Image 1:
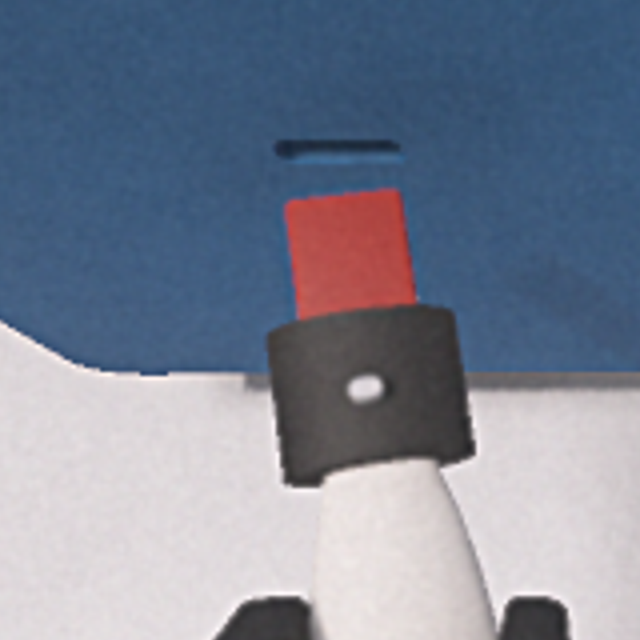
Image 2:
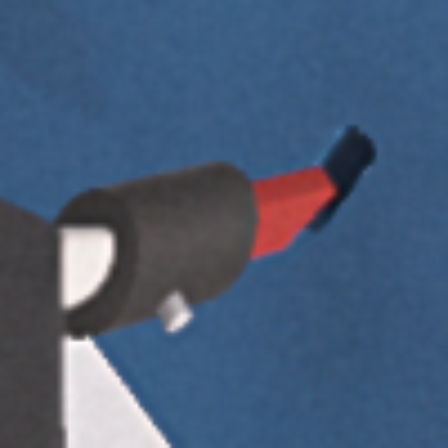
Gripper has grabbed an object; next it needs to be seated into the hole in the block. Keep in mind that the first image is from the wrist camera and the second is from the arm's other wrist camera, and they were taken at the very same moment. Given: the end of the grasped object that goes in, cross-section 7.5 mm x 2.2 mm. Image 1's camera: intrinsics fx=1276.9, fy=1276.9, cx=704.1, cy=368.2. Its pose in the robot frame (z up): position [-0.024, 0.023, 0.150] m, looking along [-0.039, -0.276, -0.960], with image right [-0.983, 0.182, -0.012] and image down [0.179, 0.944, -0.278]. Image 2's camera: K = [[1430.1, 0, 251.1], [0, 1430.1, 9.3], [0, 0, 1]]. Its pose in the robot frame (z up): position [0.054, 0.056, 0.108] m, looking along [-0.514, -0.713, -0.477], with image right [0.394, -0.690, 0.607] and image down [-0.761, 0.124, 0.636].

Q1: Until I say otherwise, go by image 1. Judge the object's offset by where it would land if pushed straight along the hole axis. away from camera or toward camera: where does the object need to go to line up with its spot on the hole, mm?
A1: away from camera, 1.5 mm
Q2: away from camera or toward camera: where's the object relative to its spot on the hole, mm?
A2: toward camera, 1.5 mm
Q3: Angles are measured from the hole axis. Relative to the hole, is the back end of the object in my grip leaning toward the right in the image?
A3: Yes
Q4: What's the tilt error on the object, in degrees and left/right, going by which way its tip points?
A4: 11.1° left
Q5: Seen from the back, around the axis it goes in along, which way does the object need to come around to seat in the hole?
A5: Counterclockwise
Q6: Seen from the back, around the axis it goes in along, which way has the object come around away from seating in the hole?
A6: Clockwise
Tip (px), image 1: (344, 201)
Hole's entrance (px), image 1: (339, 151)
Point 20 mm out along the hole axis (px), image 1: (316, 437)
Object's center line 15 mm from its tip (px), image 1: (374, 419)
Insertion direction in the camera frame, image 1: [0.00, -0.96, 0.28]
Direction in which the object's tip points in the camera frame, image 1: [-0.19, -0.96, 0.22]
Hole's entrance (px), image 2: (331, 179)
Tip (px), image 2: (301, 207)
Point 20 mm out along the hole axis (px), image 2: (143, 206)
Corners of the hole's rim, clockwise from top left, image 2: (349, 119), (379, 151), (314, 238), (286, 206)
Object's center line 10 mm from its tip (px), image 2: (190, 237)
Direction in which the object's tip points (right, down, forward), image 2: [0.73, -0.09, 0.68]
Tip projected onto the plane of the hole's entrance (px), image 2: (335, 202)
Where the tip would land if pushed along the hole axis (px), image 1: (349, 143)
